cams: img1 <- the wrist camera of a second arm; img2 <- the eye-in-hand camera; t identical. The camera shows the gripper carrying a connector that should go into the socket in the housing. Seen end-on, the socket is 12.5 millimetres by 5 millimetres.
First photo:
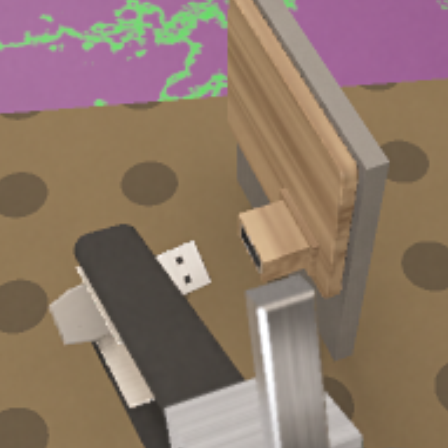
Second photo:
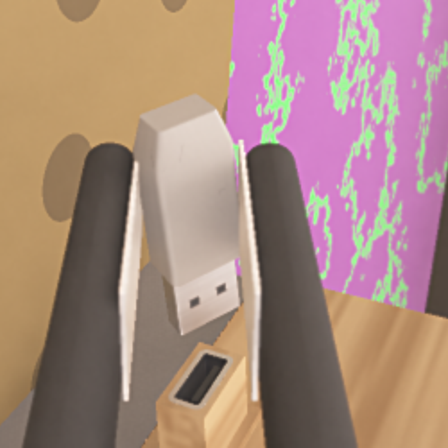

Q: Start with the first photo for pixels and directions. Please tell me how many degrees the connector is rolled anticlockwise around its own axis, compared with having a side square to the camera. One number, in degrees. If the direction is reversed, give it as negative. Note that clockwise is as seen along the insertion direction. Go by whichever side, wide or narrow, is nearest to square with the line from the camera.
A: -0.8
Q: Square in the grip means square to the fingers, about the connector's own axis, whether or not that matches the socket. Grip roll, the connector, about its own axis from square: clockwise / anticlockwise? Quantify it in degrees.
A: anticlockwise, 30.4°
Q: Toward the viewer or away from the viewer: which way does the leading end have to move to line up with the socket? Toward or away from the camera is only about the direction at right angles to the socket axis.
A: away
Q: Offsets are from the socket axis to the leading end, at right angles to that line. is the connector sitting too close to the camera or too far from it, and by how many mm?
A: too close to the camera, 1.2 mm
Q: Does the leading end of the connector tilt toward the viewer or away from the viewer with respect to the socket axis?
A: away
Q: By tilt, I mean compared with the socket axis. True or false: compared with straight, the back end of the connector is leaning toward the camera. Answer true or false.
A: true
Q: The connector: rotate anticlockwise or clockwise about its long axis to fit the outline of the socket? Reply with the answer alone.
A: anticlockwise
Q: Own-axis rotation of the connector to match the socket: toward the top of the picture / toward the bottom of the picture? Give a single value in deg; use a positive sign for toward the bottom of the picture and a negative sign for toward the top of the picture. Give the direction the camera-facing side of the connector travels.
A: -32.7
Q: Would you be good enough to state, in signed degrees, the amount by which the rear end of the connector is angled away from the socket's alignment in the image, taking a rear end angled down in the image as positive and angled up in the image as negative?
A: +4.9°
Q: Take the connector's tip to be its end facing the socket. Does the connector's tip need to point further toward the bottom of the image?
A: Yes
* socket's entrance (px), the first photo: [250, 248]
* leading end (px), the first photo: [201, 261]
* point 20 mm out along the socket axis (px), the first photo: [180, 272]
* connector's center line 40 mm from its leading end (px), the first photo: [58, 324]
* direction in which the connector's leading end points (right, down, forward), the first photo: [0.88, -0.36, 0.32]
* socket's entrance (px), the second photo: [201, 378]
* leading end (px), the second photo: [204, 314]
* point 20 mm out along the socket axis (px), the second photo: [195, 283]
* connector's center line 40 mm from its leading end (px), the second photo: [178, 114]
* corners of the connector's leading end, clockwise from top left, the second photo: [168, 321], [226, 292], [240, 306], [181, 337]
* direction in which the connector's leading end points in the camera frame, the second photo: [0.11, 0.91, 0.39]
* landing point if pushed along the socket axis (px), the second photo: [208, 380]
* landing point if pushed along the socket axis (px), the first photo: [250, 245]
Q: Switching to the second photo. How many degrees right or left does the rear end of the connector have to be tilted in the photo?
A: 3.1° right.
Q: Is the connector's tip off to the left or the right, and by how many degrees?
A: The right, 3.1°
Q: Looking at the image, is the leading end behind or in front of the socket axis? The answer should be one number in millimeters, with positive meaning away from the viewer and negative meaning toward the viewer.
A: -0.7
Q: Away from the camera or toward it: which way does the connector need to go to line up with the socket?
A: away
